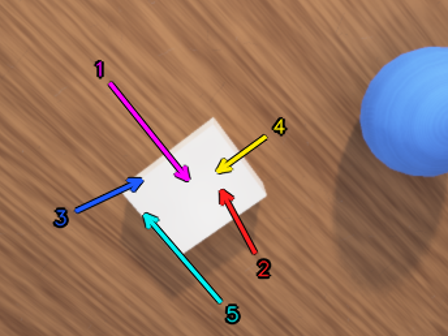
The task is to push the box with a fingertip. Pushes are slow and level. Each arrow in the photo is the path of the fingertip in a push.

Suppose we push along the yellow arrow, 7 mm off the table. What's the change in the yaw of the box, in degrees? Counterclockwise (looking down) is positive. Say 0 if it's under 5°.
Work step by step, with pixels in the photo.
The push goes from (264, 137) to (218, 170).
In the photo, it goes mostly left.
The center of mass is at (195, 187).
The push's line passes through the center of mass.
Pushing left, through the center of mass, slides it with almost no turn.
Answer: 0
